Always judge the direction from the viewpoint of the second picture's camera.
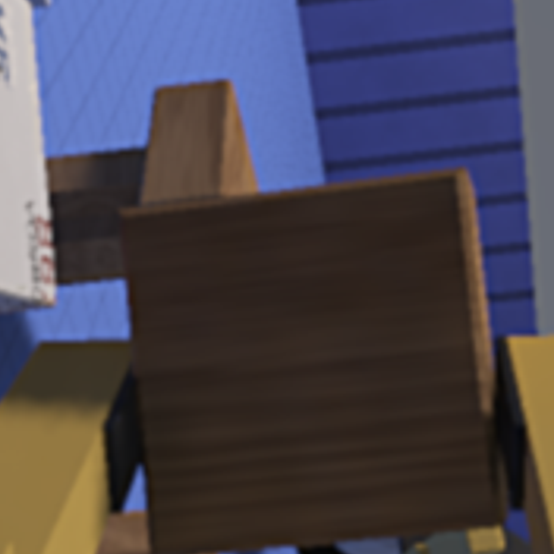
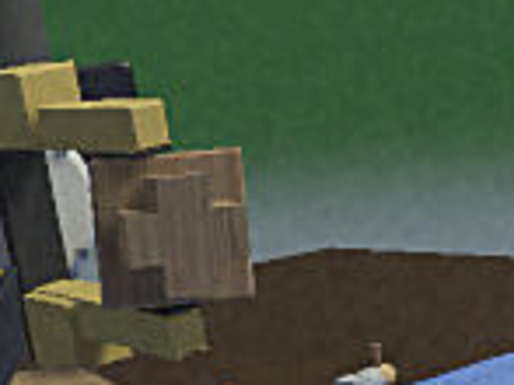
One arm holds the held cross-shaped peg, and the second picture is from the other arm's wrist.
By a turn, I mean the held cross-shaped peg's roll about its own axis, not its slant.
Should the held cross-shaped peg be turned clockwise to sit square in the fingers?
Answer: no

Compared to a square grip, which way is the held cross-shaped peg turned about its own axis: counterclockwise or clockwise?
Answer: clockwise
